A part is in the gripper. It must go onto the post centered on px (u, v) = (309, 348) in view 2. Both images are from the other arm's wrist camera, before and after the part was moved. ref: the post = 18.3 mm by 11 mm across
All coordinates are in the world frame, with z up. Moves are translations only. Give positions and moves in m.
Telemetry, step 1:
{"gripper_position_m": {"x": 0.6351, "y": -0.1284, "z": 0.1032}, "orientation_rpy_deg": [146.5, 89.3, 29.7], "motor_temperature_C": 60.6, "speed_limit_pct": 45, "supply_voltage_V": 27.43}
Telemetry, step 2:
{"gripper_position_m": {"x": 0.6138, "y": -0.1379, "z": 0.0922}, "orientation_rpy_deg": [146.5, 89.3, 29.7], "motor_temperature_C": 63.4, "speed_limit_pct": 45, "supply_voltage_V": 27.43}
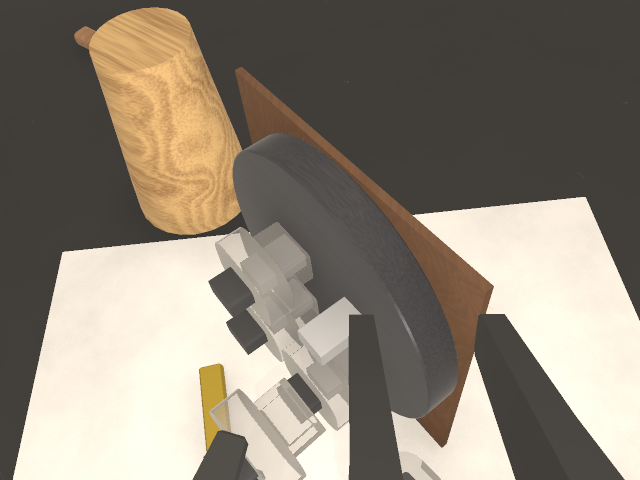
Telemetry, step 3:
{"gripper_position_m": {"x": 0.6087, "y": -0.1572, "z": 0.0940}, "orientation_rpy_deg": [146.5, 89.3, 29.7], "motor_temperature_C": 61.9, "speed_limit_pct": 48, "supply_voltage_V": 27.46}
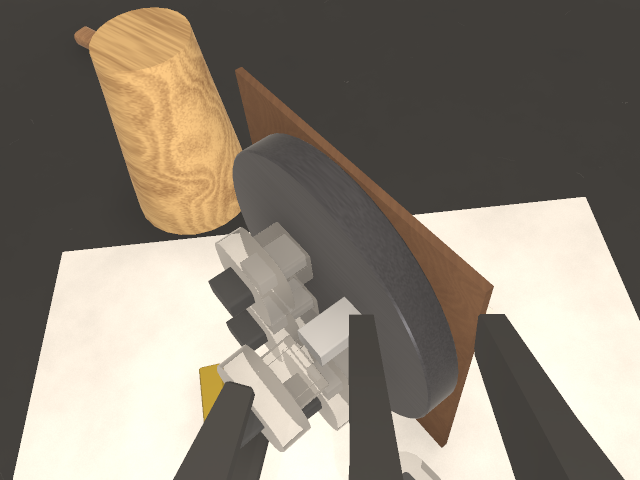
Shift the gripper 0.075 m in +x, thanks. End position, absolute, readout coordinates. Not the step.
{"x": 0.6837, "y": -0.1572, "z": 0.0940}
